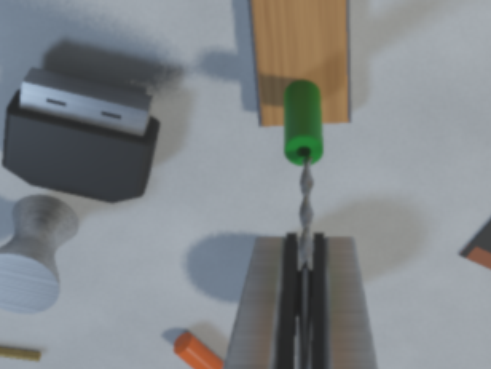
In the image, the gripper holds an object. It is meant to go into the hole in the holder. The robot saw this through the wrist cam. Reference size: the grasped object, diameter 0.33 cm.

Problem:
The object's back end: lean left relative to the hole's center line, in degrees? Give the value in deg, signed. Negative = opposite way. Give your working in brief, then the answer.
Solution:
Leading end at (307, 159)
30 mm back along its center line: (305, 277)
If it were straight, that would be at (310, 252)
The difference has a component of 5.4 px left
At about 4.84 px/mm, that's 5.4 / 4.84 = 1.1 mm
Its back end leans asin(1.1 / 30) = 2° that way, so its leading end points right
Answer: 2

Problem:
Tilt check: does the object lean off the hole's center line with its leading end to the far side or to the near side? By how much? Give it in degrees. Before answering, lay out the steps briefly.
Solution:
If it were straight, the object would be seen about 39° from end-on
It's seen about 55° from end-on
Its back end leans 55 - 39 = 16° to the far side, so its leading end points to the near side
Answer: near side, 16 deg

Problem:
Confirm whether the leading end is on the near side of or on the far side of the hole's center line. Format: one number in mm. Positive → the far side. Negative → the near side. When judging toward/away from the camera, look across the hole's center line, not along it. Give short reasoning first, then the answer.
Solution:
Leading end at (307, 159), hole at (303, 151)
Gap along the axis ≈ 1.7 mm
Pushed straight in, it lands at (307, 154)
Its miss has a component of 2.8 px to the far side
Scale that way ≈ 3.38 px/mm
Offset = 2.8 / 3.38 = 0.8 mm
Answer: 0.8

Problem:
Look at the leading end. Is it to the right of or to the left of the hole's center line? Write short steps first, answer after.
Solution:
Leading end at (307, 159), hole at (303, 151)
Gap along the axis ≈ 1.7 mm
Pushed straight in, it lands at (307, 154)
Its miss has a component of 3.3 px right
Scale that way ≈ 4.27 px/mm
Offset = 3.3 / 4.27 = 0.8 mm
Answer: right

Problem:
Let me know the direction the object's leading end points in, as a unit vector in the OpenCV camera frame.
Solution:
[0.00, -0.76, 0.65]

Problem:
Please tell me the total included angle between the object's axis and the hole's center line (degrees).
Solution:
17 deg
